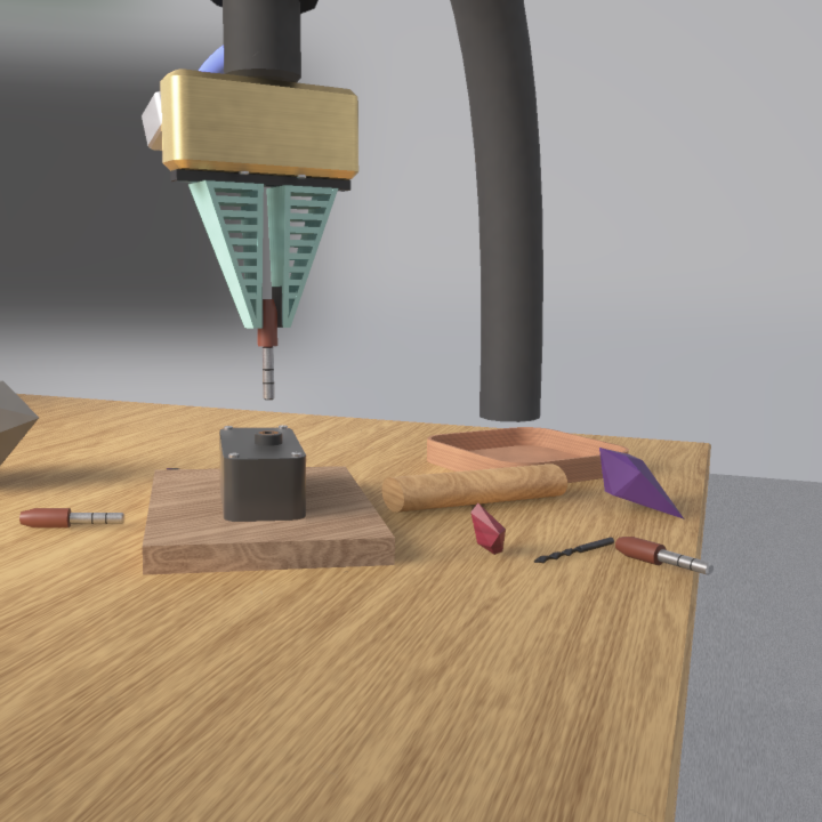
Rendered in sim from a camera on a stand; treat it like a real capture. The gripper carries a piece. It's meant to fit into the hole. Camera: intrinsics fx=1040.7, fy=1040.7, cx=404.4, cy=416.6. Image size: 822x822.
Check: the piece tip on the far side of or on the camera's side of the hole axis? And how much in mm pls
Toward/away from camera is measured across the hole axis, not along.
Hard to tell from this view: somewhere between 7.0 mm to the camera's side and 9.0 mm to the far side. A closer look or another angle would help.

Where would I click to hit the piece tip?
(268, 399)

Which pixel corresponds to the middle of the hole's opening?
(268, 432)

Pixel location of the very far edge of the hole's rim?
(268, 431)

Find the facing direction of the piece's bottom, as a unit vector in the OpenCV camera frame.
[0.00, 0.99, 0.12]

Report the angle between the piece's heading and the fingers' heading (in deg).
0.1 degrees

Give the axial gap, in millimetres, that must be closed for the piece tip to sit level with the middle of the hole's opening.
18.7 mm

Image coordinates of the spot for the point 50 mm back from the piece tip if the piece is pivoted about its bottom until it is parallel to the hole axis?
(269, 309)

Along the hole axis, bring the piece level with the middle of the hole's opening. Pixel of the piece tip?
(268, 432)
